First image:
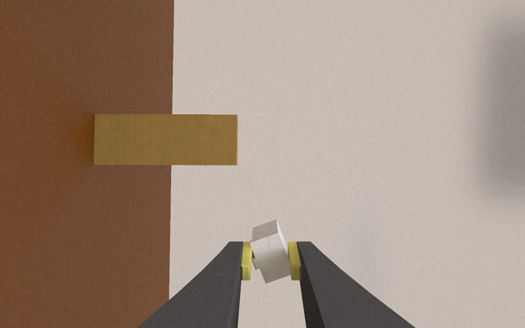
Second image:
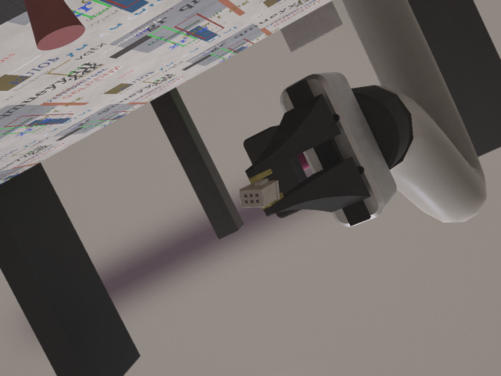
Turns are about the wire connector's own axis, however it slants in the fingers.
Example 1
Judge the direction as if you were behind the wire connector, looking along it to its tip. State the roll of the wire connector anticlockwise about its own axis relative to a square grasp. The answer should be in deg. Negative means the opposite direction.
20
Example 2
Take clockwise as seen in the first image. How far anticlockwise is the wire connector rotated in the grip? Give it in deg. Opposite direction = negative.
20
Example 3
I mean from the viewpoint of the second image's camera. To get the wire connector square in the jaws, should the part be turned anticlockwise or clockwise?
Anticlockwise
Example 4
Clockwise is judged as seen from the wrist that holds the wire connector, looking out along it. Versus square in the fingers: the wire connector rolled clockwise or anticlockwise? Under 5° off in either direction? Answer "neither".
Anticlockwise
